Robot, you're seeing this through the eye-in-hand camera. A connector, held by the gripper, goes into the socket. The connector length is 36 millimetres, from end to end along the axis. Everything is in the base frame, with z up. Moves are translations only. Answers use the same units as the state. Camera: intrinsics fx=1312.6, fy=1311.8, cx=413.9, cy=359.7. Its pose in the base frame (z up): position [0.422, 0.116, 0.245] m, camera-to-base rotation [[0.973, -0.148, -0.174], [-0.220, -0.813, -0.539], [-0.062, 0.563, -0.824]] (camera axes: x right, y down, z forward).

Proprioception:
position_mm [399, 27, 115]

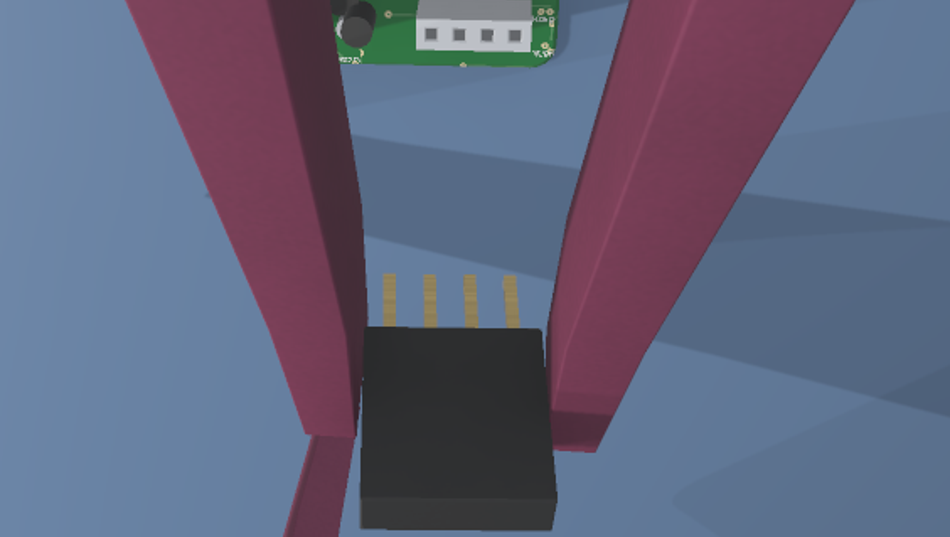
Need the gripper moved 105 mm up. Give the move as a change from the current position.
[0, 0, 105]
